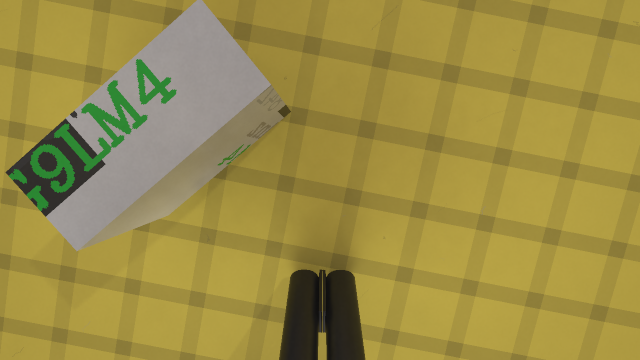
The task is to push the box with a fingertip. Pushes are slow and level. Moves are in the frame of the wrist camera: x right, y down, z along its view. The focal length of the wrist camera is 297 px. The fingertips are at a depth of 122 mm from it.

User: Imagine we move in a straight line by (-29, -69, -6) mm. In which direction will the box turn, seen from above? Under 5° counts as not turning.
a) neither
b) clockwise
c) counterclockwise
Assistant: c
